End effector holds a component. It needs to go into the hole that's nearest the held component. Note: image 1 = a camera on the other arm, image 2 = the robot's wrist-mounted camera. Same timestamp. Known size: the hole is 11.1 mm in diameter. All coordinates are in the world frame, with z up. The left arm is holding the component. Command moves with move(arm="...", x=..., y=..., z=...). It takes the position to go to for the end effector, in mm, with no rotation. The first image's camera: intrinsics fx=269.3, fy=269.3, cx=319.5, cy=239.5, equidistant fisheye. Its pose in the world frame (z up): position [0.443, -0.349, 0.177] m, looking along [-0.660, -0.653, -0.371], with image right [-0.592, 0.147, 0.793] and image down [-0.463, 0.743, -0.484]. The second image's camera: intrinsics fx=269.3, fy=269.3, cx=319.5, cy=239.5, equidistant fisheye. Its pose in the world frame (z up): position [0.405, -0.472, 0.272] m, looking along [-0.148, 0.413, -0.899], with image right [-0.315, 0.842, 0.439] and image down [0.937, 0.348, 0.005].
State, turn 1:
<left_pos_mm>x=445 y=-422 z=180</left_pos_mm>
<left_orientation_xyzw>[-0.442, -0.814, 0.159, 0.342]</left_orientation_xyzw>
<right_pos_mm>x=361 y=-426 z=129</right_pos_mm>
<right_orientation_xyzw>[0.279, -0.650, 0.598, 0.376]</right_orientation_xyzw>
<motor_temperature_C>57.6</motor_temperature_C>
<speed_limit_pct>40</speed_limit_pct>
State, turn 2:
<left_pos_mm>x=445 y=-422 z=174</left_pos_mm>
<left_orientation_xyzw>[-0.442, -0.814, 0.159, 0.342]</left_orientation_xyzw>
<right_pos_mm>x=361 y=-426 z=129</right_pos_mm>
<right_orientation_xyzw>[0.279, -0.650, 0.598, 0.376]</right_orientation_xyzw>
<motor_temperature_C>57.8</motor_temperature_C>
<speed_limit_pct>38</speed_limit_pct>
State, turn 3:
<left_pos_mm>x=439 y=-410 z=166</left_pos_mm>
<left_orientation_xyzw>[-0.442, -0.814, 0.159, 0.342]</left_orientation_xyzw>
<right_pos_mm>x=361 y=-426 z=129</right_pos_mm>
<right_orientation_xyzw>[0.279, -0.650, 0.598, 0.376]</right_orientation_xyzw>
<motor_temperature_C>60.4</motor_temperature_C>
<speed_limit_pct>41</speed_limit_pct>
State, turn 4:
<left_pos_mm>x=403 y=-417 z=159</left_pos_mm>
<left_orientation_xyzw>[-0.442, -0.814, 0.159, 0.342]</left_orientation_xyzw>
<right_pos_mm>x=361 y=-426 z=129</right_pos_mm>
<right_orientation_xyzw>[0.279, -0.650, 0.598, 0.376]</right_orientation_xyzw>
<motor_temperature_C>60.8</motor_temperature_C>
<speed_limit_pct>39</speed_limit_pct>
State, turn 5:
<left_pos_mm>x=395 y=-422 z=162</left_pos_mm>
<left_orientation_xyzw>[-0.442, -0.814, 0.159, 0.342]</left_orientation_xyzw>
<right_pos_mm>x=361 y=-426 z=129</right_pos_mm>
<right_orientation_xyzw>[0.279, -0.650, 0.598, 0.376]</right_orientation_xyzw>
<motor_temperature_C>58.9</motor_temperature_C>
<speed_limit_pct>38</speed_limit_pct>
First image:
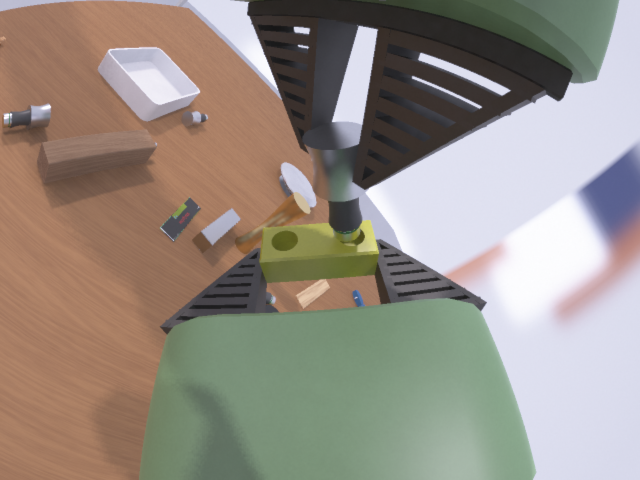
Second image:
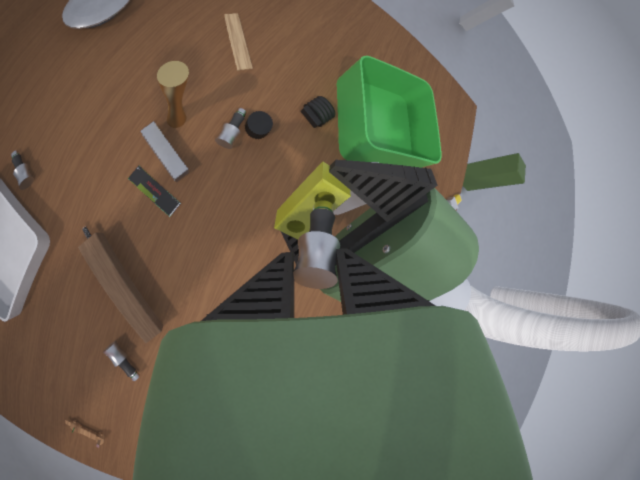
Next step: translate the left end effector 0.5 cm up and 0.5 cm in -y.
move(arm="left", x=395, y=-427, z=167)
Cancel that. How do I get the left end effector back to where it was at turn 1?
move(arm="left", x=445, y=-422, z=180)
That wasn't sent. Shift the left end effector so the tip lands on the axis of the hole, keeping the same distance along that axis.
move(arm="left", x=394, y=-423, z=164)
